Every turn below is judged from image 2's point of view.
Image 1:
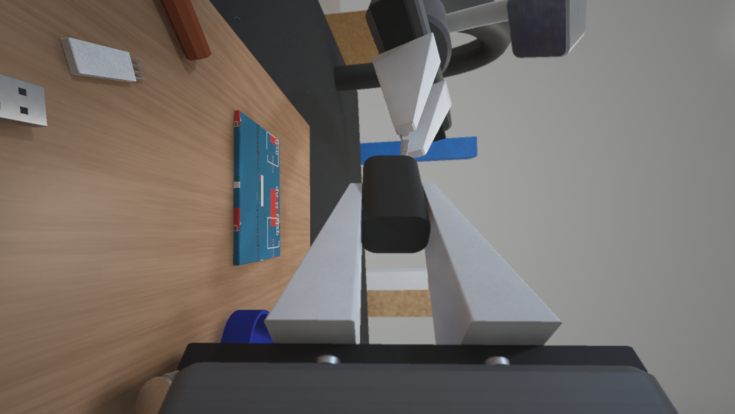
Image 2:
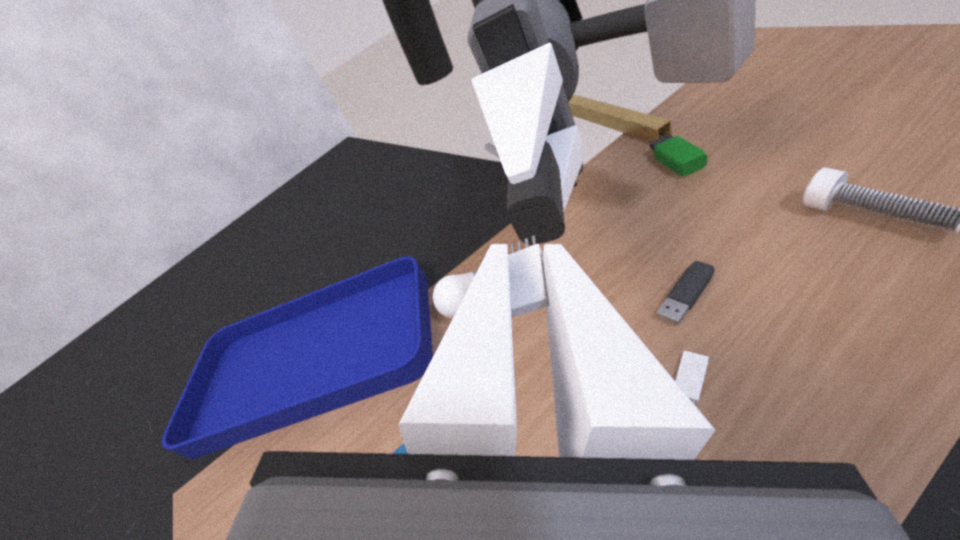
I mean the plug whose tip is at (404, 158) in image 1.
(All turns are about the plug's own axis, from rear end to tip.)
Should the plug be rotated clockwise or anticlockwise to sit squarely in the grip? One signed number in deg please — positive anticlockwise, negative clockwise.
-25
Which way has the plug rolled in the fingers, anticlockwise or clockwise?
anticlockwise
